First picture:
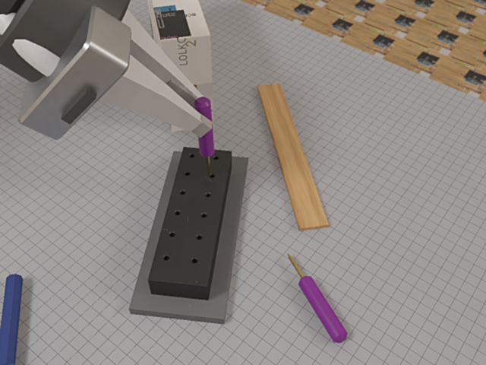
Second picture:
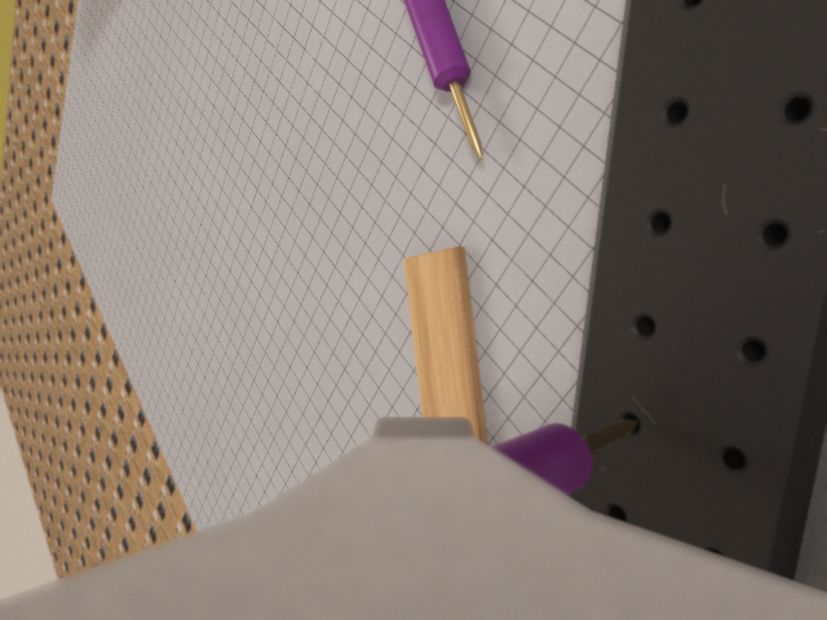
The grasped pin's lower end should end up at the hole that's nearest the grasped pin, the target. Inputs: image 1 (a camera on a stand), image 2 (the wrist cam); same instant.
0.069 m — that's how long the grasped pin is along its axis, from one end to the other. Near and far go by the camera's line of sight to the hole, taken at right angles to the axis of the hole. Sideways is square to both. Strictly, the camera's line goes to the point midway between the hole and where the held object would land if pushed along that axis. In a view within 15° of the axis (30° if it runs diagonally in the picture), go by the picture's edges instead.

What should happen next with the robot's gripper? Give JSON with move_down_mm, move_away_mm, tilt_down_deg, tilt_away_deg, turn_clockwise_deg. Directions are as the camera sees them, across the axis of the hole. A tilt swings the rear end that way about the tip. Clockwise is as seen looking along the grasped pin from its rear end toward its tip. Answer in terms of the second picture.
{"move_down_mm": -0.1, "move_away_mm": 2.3, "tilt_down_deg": -2, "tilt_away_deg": 1, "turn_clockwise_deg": 0}
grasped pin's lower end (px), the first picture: (209, 175)
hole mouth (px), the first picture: (212, 175)
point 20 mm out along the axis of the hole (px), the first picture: (211, 156)
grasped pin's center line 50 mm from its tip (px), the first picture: (204, 123)
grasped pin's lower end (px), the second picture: (636, 421)
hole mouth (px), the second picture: (629, 424)
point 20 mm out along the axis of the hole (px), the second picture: (566, 449)
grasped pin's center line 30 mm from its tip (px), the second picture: (539, 467)
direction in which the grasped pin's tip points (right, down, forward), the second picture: [0.70, -0.10, 0.70]
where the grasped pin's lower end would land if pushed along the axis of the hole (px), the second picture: (639, 420)
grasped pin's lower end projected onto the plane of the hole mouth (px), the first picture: (209, 176)
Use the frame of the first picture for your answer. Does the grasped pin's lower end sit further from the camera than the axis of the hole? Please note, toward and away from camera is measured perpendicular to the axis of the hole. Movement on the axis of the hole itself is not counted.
no
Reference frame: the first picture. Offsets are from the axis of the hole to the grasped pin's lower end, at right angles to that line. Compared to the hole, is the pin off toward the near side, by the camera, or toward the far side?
Toward the near side, 0.9 mm.
